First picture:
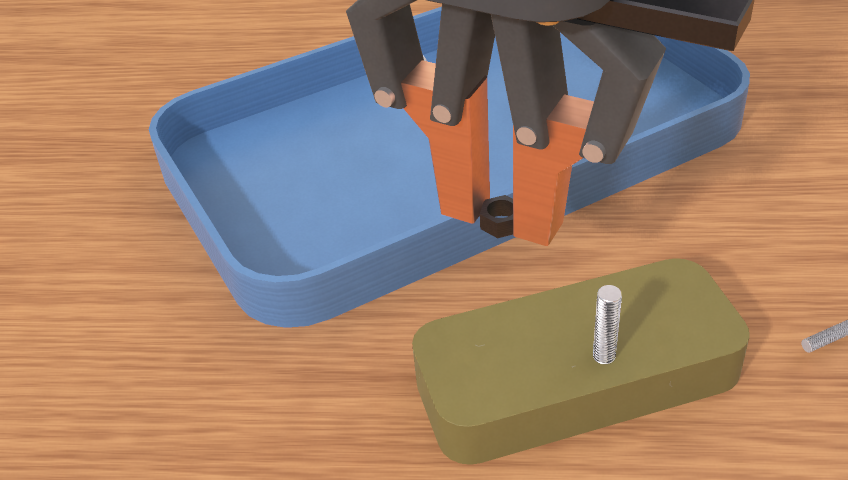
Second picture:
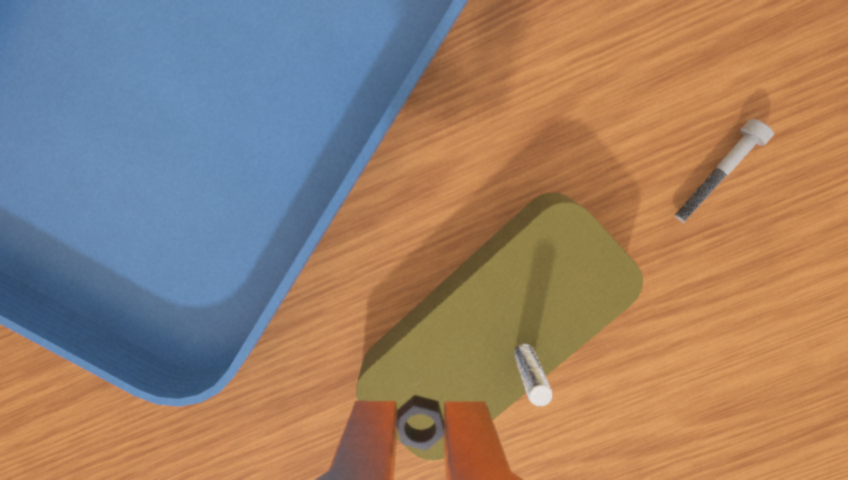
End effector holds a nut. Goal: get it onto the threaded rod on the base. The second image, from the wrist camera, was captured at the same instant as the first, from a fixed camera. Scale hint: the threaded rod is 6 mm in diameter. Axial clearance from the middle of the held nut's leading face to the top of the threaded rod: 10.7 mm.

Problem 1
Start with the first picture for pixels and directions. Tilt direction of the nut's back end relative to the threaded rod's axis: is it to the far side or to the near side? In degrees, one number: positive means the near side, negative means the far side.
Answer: -1

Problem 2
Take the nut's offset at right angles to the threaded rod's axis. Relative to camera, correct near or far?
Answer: Near

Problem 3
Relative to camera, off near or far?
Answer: Far

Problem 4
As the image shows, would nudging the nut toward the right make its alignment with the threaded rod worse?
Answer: No

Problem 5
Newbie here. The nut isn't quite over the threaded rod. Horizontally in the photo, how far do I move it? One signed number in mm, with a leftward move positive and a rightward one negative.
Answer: -26.8 mm
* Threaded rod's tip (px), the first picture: (609, 292)
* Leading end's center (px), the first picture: (501, 224)
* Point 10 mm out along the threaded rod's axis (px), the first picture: (612, 263)
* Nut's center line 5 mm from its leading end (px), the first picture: (501, 209)
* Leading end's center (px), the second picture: (420, 415)
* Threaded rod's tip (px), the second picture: (540, 396)
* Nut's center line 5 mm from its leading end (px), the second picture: (420, 428)
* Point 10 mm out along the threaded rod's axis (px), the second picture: (549, 419)
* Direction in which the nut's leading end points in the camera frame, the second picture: [0.02, -0.24, 0.97]
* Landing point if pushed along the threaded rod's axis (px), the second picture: (421, 390)
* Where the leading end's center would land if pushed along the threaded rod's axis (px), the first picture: (502, 256)
